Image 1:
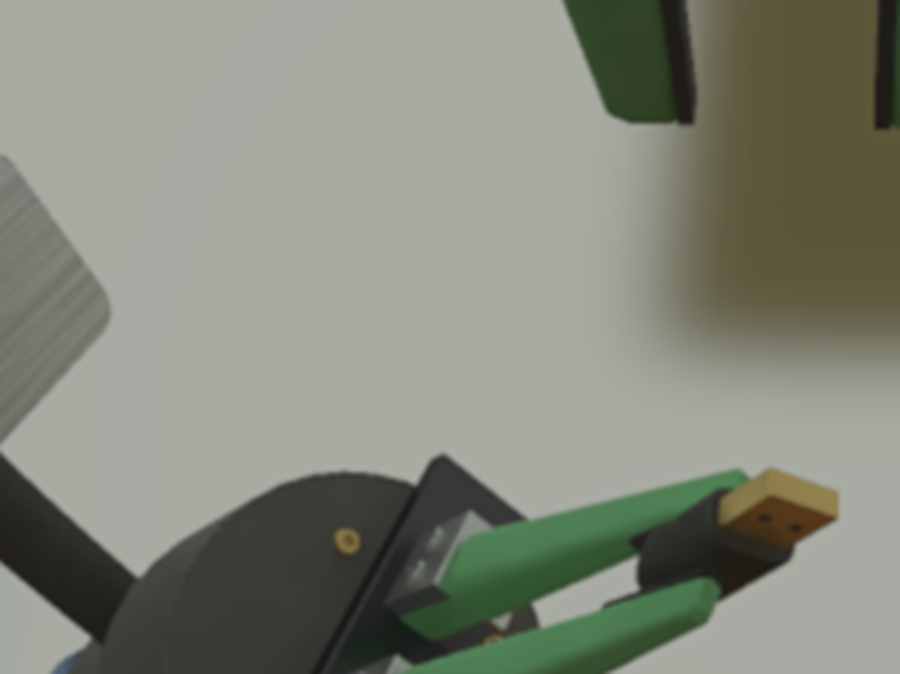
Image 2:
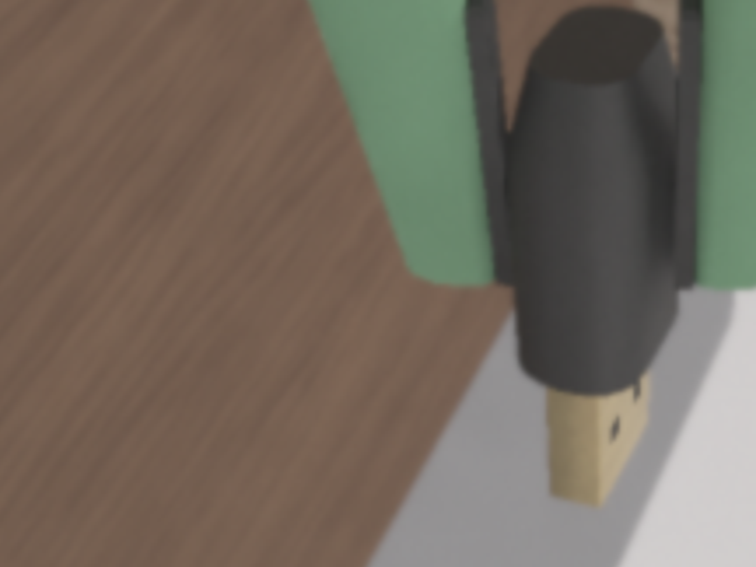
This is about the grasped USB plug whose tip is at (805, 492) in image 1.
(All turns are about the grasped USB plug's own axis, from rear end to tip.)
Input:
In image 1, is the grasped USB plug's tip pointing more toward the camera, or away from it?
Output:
Toward
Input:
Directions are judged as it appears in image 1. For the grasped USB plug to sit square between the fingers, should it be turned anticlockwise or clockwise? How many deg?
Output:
Clockwise, 17°
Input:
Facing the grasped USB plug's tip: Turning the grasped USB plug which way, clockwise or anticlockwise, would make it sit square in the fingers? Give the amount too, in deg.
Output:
Clockwise, 17°
